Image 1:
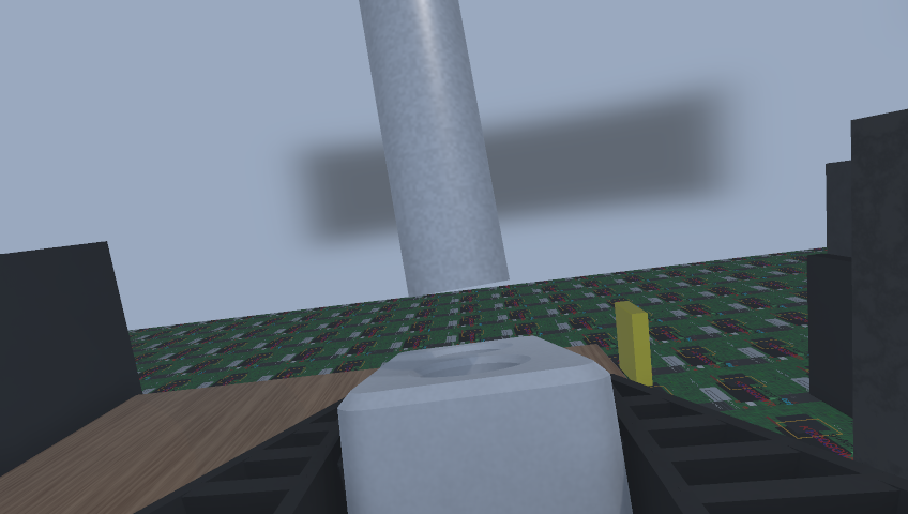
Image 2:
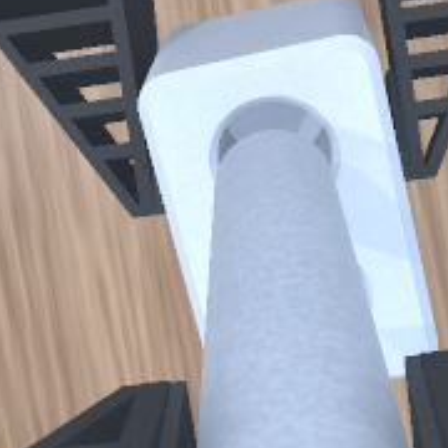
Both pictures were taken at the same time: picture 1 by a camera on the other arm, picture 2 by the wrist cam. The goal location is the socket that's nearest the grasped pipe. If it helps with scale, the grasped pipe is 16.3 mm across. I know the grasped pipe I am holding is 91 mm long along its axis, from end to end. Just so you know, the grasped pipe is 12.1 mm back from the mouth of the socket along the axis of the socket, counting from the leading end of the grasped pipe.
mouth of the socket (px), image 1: (469, 364)
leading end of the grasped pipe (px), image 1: (459, 288)
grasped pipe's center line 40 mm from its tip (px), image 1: (417, 49)
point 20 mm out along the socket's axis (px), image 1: (453, 240)
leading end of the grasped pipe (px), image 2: (274, 187)
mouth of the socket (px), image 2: (274, 158)
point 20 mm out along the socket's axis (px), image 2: (274, 213)
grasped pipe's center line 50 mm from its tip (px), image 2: (293, 372)
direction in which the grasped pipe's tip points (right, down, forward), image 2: [-0.01, -0.21, 0.98]
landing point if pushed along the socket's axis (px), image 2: (274, 156)
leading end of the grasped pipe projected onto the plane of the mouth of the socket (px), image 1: (469, 365)
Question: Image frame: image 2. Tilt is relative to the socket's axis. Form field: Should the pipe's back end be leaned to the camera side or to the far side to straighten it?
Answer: The back end should be leaned 3° to the far side.
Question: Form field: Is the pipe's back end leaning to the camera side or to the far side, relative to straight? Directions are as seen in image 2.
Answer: The back end leans 3° to the camera side.
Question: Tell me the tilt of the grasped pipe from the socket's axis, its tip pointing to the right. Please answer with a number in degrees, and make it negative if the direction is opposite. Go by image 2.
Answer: -2
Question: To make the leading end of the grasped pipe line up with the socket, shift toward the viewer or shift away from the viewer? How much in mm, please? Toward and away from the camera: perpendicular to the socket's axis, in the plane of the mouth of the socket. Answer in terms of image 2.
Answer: away, 0.4 mm
